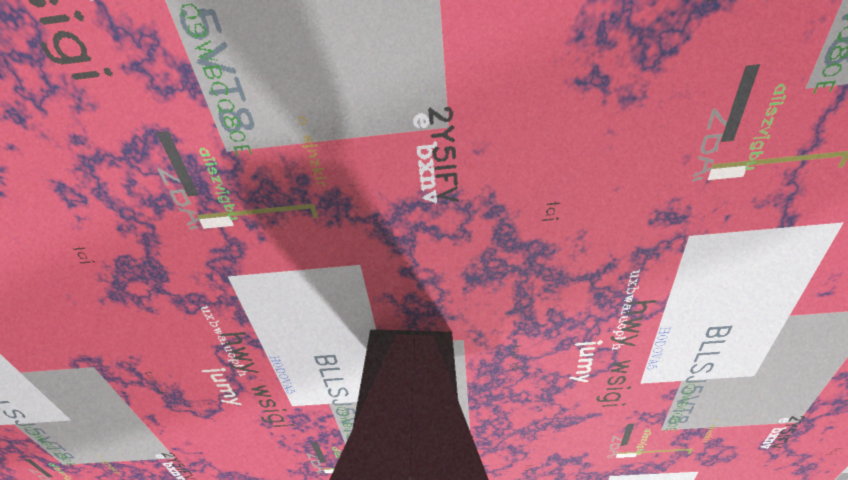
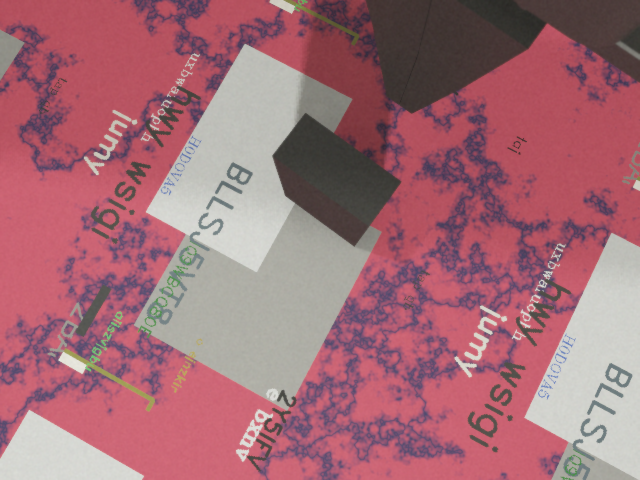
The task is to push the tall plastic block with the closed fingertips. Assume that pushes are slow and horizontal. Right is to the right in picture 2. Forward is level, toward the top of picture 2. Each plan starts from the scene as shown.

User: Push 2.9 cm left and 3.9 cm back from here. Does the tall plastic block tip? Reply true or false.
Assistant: true

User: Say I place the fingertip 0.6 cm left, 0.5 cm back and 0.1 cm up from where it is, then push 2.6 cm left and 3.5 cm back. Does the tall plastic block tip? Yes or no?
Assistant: Yes

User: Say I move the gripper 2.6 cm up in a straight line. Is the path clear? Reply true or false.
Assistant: true
